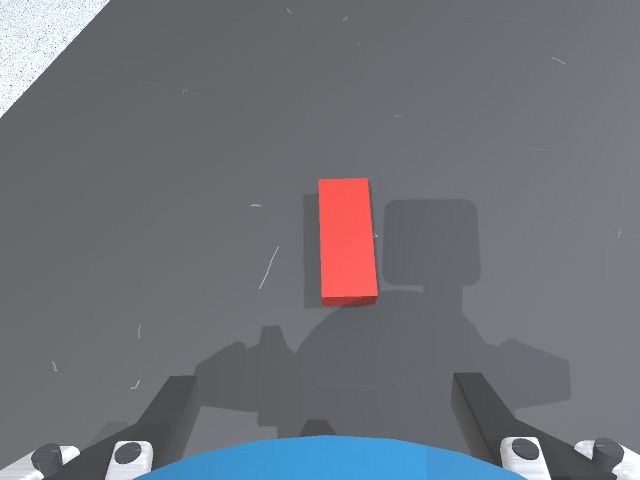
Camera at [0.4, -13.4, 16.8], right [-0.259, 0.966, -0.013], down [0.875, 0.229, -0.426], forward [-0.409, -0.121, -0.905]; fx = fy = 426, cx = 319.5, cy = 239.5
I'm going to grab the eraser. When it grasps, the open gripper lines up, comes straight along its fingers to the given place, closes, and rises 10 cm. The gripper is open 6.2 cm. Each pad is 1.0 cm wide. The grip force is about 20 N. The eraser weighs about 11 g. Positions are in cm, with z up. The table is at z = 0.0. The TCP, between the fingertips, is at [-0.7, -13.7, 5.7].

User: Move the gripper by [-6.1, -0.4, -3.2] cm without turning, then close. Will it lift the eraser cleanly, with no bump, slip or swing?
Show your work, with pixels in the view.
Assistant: Open fingertips: [272, 232] and [438, 229]
Their height above the table: 2.5 cm
Way in: clear.
Between the pads: nothing. They close 1.4 cm to the side of it.
Answer: No.

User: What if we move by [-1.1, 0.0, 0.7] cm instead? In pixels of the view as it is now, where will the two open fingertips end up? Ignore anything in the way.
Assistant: [209, 342] and [465, 339]

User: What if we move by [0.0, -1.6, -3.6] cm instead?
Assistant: [183, 390] and [372, 388]

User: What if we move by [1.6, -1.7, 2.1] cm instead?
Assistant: [56, 442] and [382, 439]

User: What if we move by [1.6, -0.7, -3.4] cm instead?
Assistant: [188, 450] and [391, 448]

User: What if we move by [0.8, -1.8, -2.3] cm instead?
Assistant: [154, 412] and [366, 409]

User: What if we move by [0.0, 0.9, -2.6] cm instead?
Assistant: [250, 409] and [458, 407]
